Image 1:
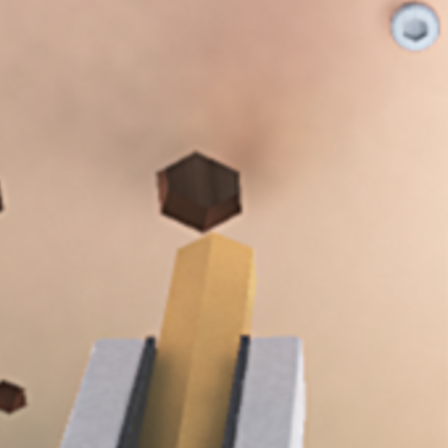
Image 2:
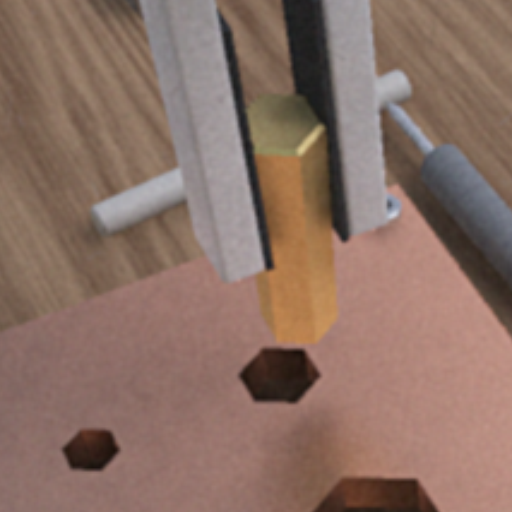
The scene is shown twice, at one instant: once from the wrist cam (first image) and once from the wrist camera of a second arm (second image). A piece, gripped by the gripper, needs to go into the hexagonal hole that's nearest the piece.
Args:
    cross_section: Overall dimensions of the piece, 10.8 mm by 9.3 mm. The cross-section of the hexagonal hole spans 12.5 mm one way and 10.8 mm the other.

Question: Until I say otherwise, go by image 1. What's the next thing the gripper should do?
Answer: Tilt the piece's tail end 2 degrees to the left and 8 degrees nearer to the camera, pivoting on its tip. Shift the piece 4.2 mm to the left and 1.9 mm nearer to the camera. Then push it straight in.
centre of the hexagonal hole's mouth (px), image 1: [199, 193]
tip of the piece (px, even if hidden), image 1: [217, 262]
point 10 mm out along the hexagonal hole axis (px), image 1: [189, 232]
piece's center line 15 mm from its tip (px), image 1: [204, 348]
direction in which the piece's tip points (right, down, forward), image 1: [-0.01, -0.55, 0.83]
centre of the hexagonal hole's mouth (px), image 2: [279, 375]
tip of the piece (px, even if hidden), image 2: [299, 318]
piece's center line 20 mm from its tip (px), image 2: [289, 217]
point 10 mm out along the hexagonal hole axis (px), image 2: [270, 325]
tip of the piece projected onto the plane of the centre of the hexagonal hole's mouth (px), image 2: [309, 379]
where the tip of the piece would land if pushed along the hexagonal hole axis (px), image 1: [228, 212]
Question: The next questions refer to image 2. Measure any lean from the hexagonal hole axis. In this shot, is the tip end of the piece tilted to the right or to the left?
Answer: It's tilted to the left.
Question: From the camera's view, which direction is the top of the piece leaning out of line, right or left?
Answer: Right
